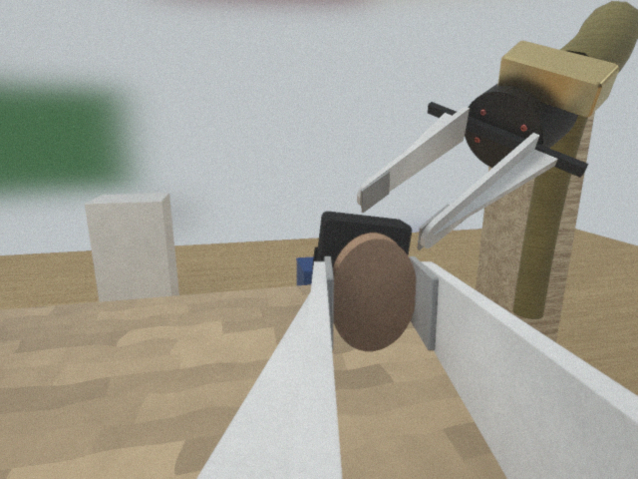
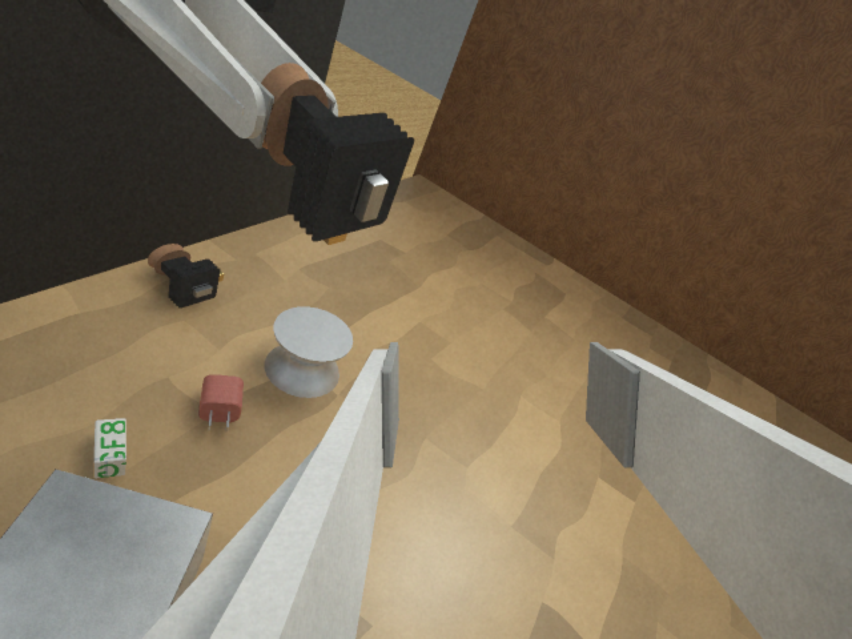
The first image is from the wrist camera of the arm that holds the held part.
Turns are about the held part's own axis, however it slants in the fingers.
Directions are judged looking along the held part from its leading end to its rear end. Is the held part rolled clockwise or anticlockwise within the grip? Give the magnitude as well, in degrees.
Anticlockwise, 7°
